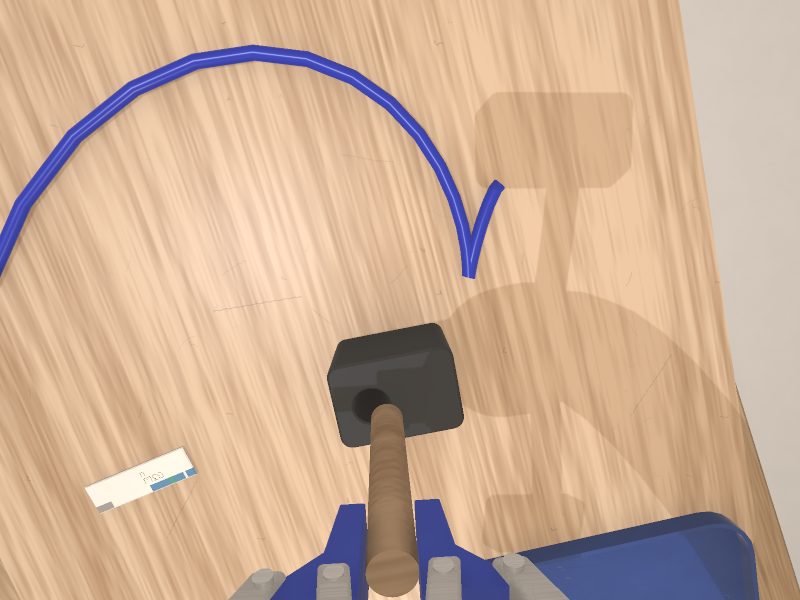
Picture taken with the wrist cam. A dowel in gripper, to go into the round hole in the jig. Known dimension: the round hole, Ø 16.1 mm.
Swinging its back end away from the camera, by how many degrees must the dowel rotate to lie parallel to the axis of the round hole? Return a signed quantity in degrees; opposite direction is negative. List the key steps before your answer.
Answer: If it were straight, the dowel would be seen about 24° from end-on
It's seen about 24° from end-on
Its back end leans 24 - 24 = 0°
Final answer: 0
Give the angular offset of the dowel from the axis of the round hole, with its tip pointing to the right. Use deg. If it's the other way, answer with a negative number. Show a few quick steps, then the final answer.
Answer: Tip at [386, 418]
50 mm back along its center line: [389, 484]
If it were straight, that would be at [387, 484]
The difference has a component of 2.1 px to the right
At about 3.09 px/mm, that's 2.1 / 3.09 = 0.7 mm
Its back end leans asin(0.7 / 50) = 1° that way, so its tip points to the left
Final answer: -1
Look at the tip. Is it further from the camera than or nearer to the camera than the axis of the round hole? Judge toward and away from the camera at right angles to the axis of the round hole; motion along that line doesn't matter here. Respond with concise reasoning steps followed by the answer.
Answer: Tip at [386, 418], round hole at [371, 406]
Gap along the axis ≈ 9.7 mm
Pushed straight in, it lands at [386, 409]
Its miss has a component of 2.8 px further from the camera
Scale that way ≈ 2.13 px/mm
Offset = 2.8 / 2.13 = 1.3 mm
Final answer: further
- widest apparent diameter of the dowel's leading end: 31 px
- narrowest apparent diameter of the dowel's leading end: 29 px
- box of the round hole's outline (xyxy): [353, 389, 389, 423]
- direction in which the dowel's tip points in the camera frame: [-0.04, -0.19, 0.98]
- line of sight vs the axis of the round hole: 23°
